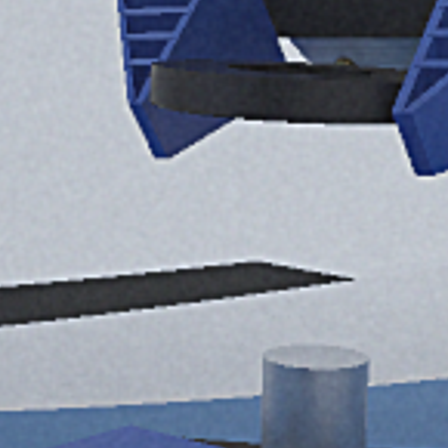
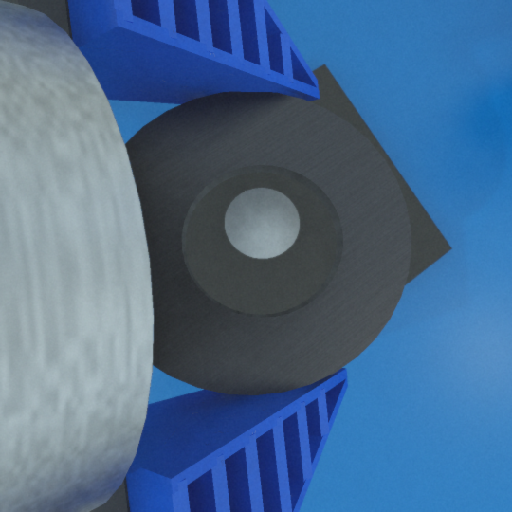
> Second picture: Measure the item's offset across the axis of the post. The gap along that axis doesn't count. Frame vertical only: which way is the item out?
Toward the bottom
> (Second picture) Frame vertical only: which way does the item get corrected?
Toward the top
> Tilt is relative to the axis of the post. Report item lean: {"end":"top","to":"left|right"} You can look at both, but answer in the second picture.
{"end":"top","to":"right"}
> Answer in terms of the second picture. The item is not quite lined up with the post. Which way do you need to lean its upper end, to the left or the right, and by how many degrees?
To the left, 2°
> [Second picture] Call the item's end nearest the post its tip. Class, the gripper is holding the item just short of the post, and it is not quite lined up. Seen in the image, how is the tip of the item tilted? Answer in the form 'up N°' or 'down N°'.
down 2°
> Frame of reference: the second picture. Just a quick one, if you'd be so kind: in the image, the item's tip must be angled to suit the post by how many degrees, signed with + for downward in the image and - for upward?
-2°
